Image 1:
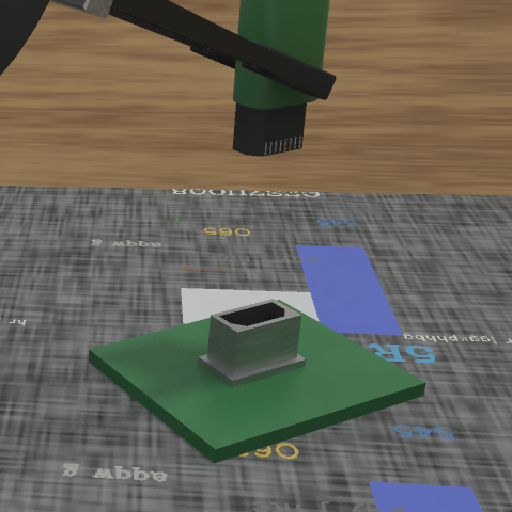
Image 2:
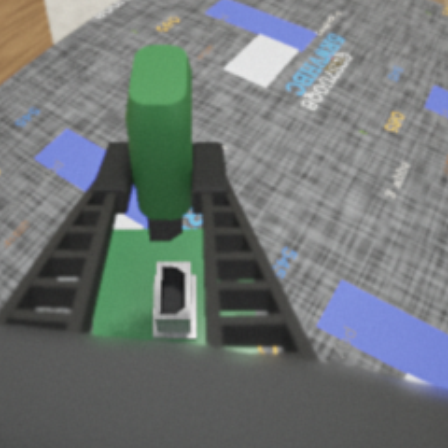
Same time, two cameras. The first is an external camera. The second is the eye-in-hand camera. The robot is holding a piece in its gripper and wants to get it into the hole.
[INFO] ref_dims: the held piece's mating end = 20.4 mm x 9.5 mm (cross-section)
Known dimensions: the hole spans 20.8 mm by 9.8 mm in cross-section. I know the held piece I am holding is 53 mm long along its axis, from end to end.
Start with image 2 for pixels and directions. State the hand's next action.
It's lined up and straight, so push it straight in.
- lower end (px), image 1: [271, 148]
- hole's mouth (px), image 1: [255, 314]
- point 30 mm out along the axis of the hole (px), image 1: [264, 224]
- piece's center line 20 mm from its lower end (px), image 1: [277, 80]
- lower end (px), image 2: [167, 212]
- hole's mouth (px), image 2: [173, 289]
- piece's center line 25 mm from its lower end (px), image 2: [163, 157]
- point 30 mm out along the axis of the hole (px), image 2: [170, 252]
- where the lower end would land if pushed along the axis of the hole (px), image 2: [173, 290]
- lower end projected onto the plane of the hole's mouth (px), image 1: [255, 315]
